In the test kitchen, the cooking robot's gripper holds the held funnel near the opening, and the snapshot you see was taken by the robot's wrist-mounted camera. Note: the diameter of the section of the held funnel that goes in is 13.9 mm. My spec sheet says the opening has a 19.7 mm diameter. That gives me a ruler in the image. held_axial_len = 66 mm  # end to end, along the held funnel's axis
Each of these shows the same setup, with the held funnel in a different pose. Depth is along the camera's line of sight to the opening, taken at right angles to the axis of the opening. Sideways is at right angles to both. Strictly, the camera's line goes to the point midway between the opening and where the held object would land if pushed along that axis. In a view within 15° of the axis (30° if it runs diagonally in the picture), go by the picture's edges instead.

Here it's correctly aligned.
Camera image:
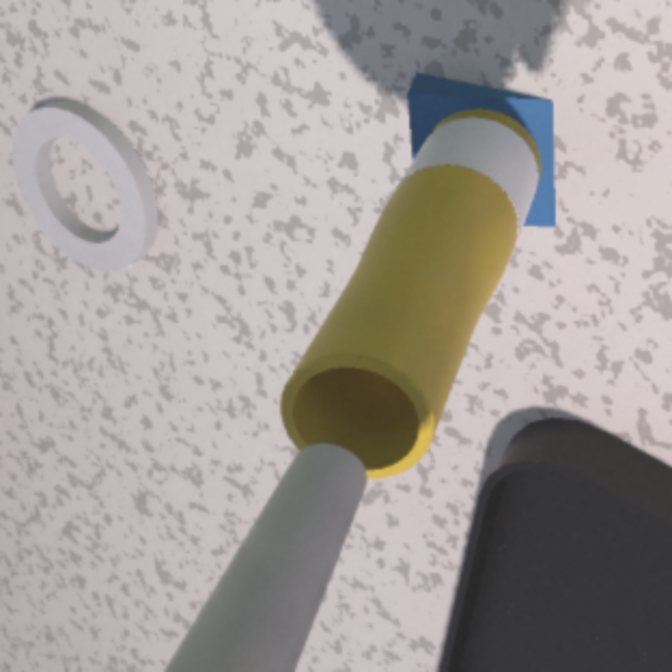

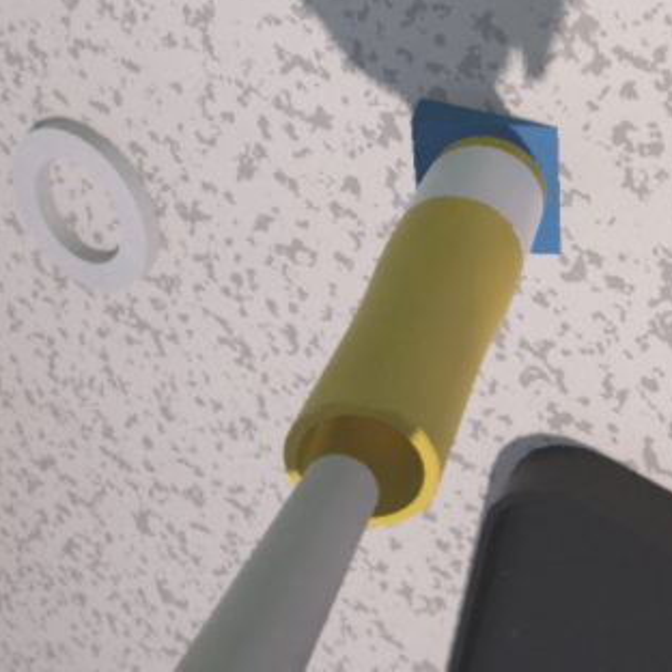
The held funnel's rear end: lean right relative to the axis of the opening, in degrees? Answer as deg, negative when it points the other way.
-3
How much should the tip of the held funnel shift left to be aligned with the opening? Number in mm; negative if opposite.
-1
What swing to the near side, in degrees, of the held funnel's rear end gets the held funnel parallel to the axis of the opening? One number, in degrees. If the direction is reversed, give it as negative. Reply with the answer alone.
-3
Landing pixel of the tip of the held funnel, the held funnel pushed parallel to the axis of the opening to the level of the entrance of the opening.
[357, 452]
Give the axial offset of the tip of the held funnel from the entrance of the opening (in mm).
6

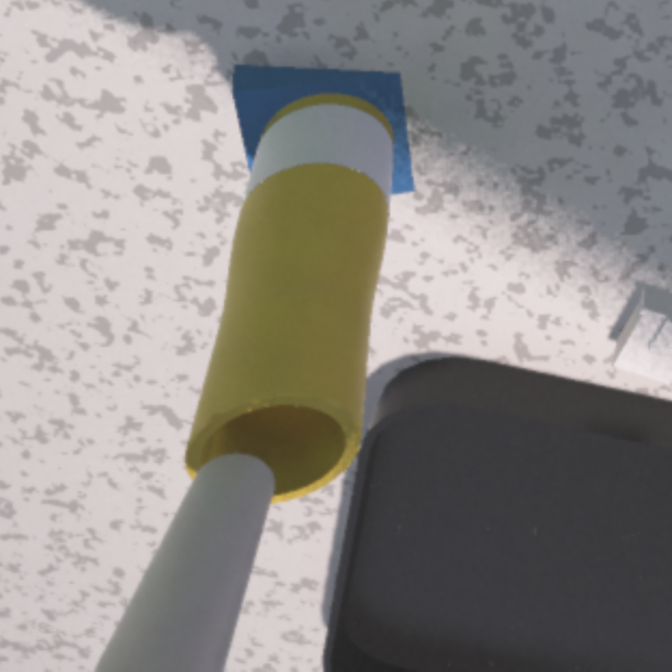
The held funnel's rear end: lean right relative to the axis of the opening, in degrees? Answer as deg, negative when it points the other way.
-8
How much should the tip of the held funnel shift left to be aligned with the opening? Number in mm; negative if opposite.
-5
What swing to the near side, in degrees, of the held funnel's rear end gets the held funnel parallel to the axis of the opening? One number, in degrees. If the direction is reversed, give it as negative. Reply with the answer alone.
-12
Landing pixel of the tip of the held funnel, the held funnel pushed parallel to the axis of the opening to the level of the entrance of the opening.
[239, 458]
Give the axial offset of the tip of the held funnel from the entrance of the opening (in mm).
4
